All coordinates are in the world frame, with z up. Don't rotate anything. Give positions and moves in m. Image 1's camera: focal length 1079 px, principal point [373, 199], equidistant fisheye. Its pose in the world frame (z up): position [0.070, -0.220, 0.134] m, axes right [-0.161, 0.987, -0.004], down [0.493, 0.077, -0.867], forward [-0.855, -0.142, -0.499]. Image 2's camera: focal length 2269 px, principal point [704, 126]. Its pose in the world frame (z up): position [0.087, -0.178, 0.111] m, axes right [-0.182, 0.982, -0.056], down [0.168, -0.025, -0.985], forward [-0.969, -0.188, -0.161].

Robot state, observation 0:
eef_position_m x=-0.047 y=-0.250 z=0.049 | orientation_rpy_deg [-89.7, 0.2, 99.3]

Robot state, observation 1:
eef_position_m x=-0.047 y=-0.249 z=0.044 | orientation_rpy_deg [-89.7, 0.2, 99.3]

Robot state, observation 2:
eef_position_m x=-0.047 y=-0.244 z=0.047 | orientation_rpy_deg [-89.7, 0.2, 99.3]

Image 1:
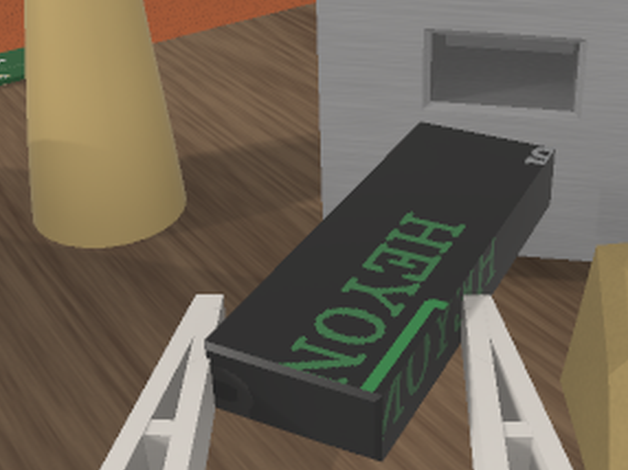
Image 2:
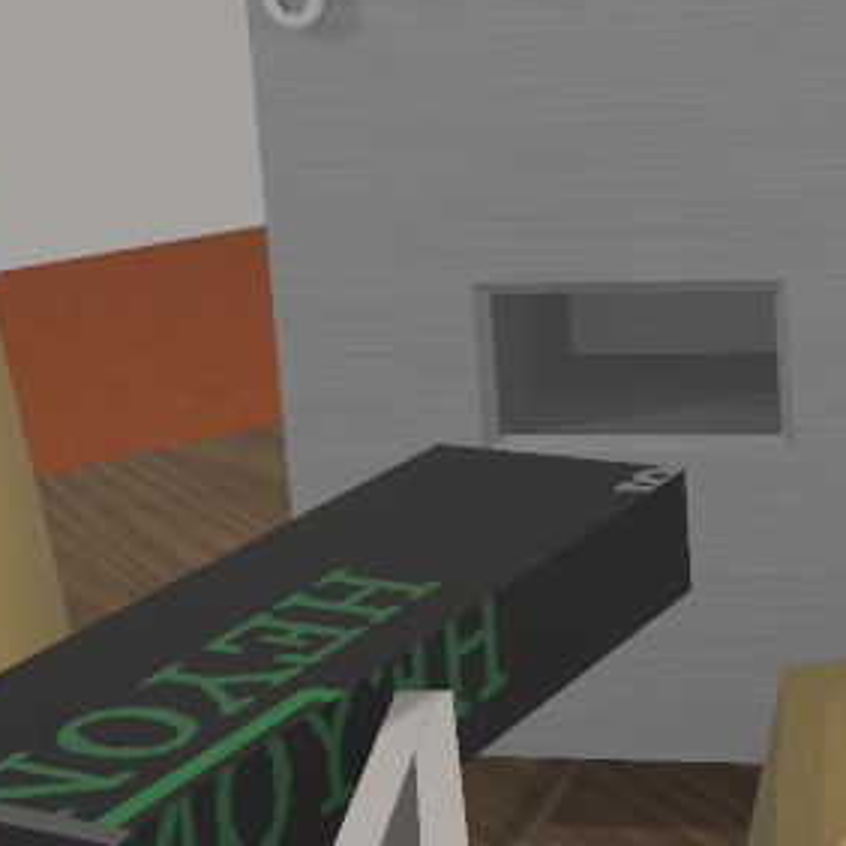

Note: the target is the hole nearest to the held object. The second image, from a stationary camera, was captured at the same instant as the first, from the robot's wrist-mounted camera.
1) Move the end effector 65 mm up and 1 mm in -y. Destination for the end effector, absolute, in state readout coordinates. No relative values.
x=-0.047 y=-0.245 z=0.112

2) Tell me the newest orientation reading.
[-89.7, 0.2, 99.3]

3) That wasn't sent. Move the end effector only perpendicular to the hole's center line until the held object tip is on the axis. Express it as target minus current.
x=0.000 y=0.001 z=0.007
